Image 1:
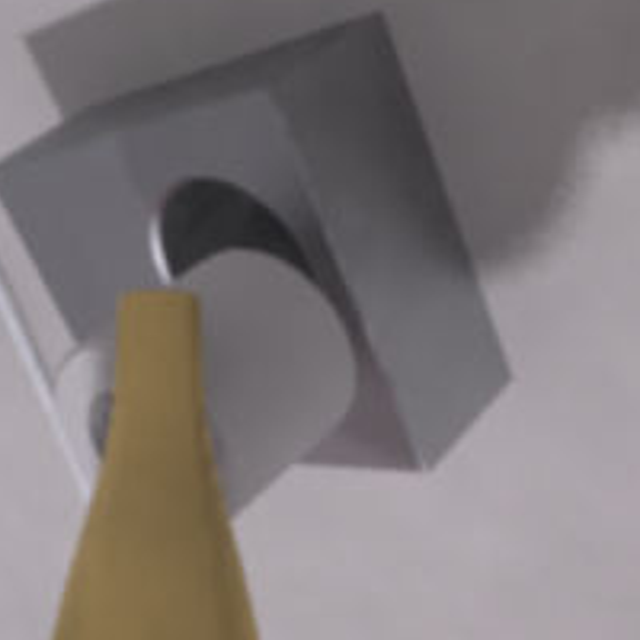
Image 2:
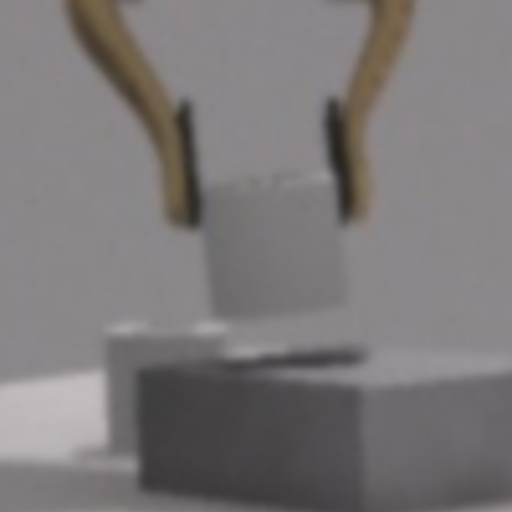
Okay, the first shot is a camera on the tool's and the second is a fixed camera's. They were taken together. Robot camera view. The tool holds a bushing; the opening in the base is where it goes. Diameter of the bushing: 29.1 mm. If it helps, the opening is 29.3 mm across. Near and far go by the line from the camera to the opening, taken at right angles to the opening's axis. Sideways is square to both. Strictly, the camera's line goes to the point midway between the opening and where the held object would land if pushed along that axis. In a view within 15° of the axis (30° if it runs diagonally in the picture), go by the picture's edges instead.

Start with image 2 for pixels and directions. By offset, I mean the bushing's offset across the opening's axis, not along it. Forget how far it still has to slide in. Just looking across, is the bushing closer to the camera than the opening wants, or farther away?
farther away
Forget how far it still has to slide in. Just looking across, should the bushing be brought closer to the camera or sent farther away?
closer
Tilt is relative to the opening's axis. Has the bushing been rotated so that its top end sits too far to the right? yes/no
no
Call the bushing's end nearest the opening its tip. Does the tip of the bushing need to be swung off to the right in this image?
No.
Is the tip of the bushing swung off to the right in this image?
Yes.
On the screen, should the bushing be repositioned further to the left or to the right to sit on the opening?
It should be repositioned further to the right.
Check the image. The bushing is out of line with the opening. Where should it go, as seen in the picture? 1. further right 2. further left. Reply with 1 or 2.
1
